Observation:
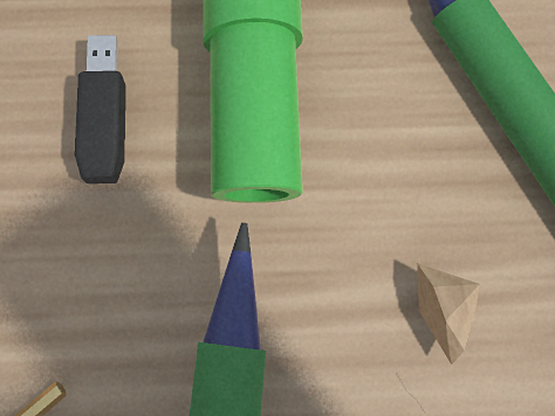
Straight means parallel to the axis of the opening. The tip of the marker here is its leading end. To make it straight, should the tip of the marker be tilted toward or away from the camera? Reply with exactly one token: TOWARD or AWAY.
TOWARD
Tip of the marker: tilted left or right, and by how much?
Right by 7°
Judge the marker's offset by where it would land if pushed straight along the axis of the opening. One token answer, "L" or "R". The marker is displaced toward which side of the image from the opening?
L
